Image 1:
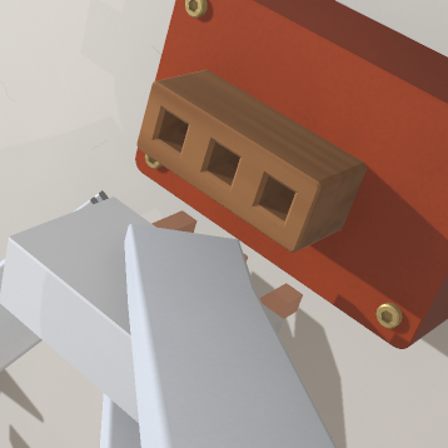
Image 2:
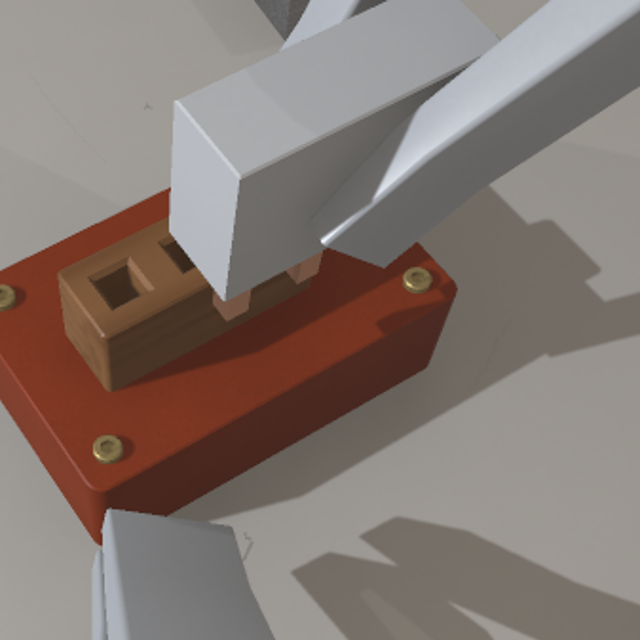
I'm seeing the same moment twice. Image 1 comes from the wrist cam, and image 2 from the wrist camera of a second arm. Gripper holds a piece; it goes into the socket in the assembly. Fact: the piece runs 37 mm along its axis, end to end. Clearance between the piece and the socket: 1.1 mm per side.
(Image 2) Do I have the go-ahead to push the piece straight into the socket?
No. Shift the piece 16 mm to the left and 4 mm further from the camera. Then slide it straight in.
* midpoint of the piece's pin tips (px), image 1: (237, 259)
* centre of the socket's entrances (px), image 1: (220, 164)
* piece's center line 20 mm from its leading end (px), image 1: (160, 298)
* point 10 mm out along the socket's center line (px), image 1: (183, 177)
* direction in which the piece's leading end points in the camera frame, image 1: [0.67, -0.31, 0.68]
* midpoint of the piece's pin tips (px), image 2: (299, 269)
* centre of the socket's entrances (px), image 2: (190, 247)
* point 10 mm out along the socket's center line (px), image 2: (192, 201)
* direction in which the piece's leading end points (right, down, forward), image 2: [-0.01, 0.40, 0.91]
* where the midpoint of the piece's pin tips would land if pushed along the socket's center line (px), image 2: (298, 277)
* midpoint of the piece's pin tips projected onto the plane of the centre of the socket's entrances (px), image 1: (243, 256)
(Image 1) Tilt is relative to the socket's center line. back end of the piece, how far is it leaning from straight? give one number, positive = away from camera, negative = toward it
+2°
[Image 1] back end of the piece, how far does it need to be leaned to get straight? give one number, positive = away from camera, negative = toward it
-2°
